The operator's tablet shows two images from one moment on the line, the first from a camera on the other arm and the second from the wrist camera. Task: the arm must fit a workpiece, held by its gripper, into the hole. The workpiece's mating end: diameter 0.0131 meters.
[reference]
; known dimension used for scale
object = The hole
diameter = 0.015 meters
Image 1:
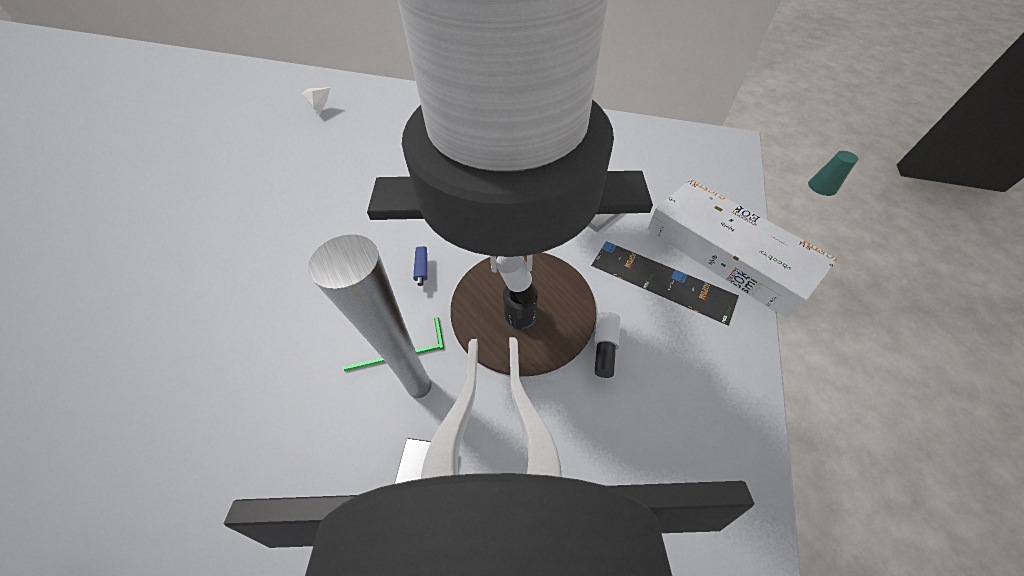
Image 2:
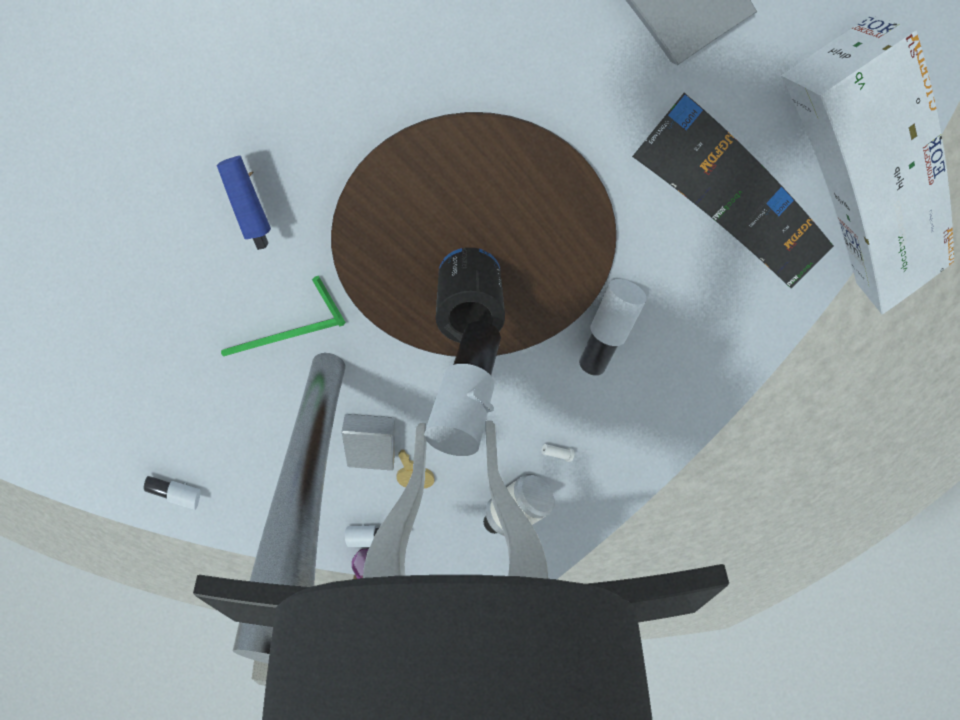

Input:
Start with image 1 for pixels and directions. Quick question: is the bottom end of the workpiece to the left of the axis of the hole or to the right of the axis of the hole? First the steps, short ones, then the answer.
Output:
Tip at x=526, y=295, hole at x=520, y=294
Gap along the axis ≈ 3.8 mm
Pushed straight in, it lands at x=526, y=298
Its miss has a component of 6.2 px to the right
Scale that way ≈ 1.44 px/mm
Offset = 6.2 / 1.44 = 4.3 mm
Answer: right
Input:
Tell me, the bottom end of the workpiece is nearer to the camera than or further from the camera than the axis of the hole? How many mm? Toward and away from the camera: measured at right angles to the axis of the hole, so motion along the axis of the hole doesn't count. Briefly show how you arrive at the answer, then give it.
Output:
Image 1: tip at x=526, y=295, hole at x=520, y=294
Image 2: tip at x=482, y=333, hole at x=470, y=319
Let g be the gap along the axis, d the offset away from image 1's camera, and s the offset to the right in image 1
s ≈ 4.3 mm
In image 1 it looks -0.8 mm out along the axis: 0.55 g + 0.83 d - 0.01 s = -0.8
In image 2 it looks 5.1 mm out along the axis: 0.65 g - 0.76 d + 0.01 s = 5.1
Solving: g = 3.8 mm, d = -3.4 mm
Answer: nearer, 3.4 mm
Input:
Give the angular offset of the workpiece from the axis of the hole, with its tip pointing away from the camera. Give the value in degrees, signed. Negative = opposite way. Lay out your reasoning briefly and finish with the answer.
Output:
Tip at x=526, y=295
30 mm back along its center line: x=515, y=273
If it were straight, that would be at x=527, y=268
The difference has a component of 3.6 px nearer to the camera
At about 1.29 px/mm, that's 3.6 / 1.29 = 2.8 mm
Its tail end leans asin(2.8 / 30) = 5° that way, so its tip points further from the camera
Answer: 5
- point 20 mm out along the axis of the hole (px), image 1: x=520, y=277
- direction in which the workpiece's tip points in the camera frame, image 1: [0.26, 0.47, 0.84]
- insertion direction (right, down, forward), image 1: [0.02, 0.57, 0.82]
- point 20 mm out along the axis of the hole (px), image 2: x=471, y=359
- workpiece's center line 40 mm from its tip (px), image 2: x=454, y=429
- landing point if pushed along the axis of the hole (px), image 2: x=482, y=326
